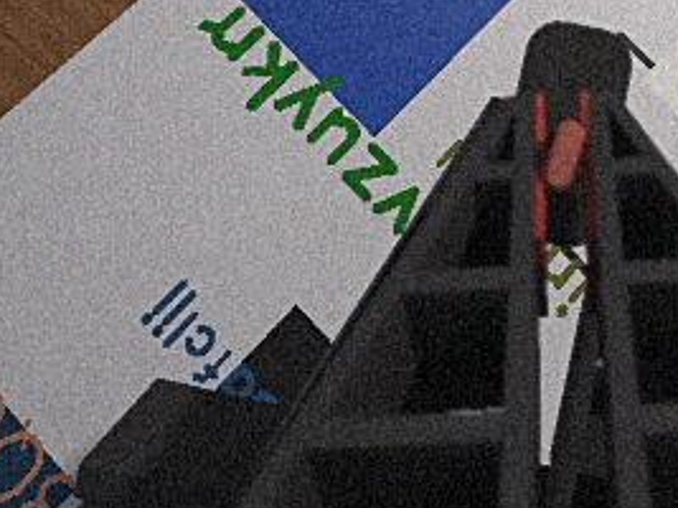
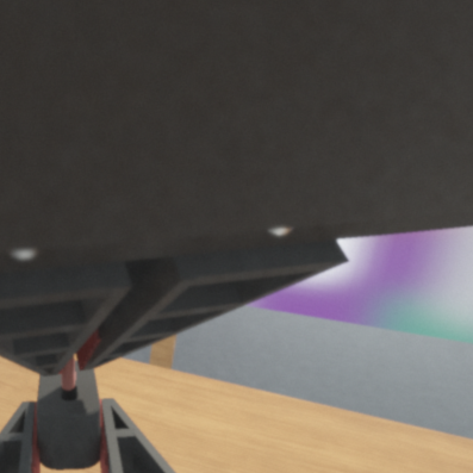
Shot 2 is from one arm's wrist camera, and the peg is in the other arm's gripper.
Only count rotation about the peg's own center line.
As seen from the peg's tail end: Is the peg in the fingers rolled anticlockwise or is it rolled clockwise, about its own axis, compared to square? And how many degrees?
20° clockwise
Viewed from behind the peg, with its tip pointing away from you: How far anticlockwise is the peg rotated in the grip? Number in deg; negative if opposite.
-20
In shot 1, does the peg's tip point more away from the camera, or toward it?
Away
